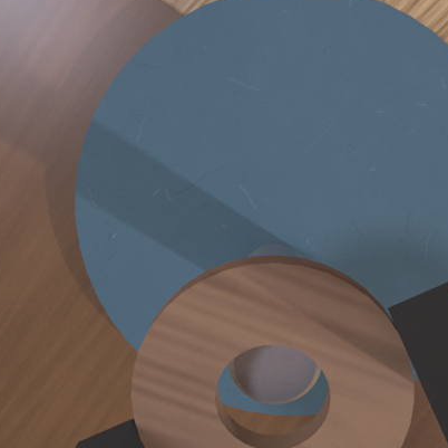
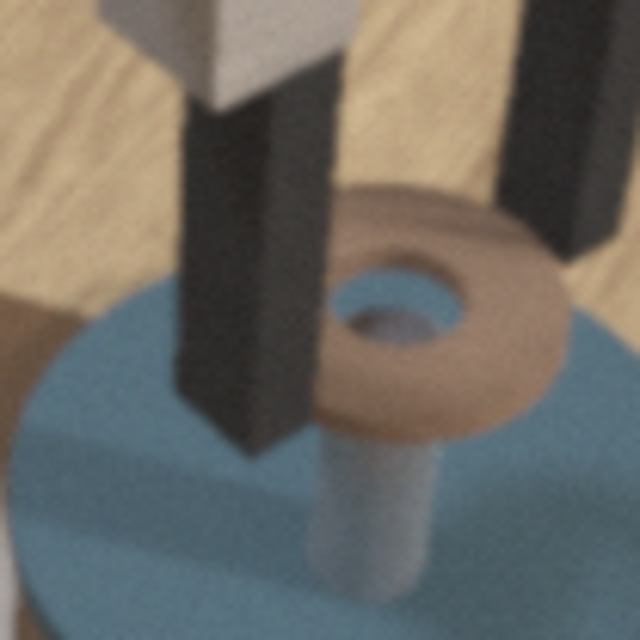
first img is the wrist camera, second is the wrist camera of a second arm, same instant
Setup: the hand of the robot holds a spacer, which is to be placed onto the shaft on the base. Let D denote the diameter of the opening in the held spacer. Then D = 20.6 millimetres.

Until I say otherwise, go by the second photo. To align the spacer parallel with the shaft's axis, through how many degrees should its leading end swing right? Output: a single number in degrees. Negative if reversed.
-0.2

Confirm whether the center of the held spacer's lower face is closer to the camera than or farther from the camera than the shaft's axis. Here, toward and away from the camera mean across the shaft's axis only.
closer
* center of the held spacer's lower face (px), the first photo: (272, 384)
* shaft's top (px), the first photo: (275, 364)
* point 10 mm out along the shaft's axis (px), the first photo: (275, 391)
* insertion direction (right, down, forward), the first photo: [0.00, -0.19, 0.98]
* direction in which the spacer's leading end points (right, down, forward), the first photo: [0.00, -0.19, 0.98]
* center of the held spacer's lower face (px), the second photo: (394, 318)
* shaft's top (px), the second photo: (391, 344)
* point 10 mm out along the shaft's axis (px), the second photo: (398, 296)
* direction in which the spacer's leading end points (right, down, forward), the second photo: [-0.05, 0.73, 0.68]
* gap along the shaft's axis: 6 mm
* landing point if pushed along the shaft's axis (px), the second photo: (390, 348)
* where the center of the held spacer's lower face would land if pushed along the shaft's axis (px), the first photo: (273, 367)
